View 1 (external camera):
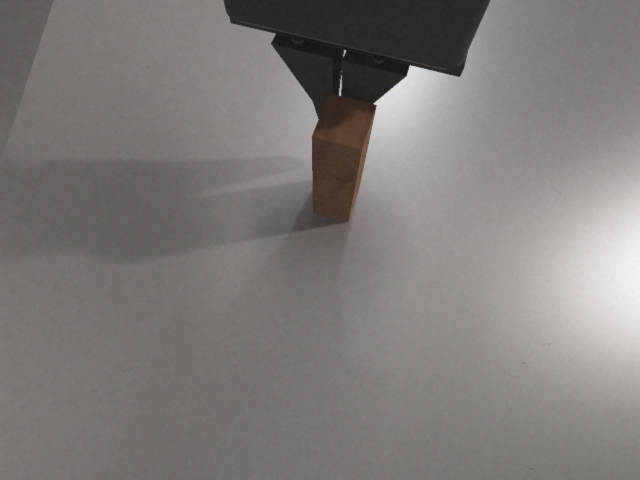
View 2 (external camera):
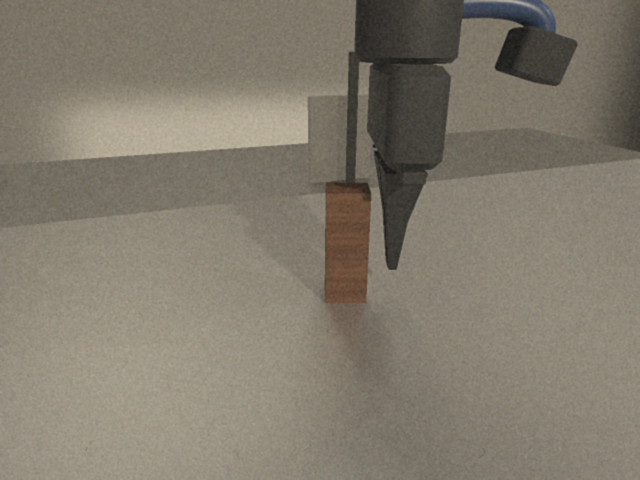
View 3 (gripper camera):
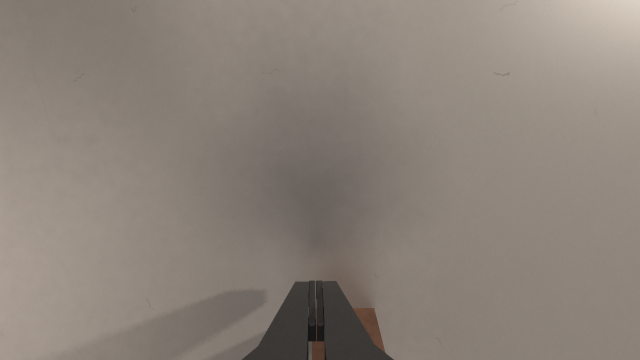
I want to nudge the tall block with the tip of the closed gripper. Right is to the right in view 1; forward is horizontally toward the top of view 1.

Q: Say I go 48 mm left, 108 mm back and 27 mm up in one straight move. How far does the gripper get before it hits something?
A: About 9 mm
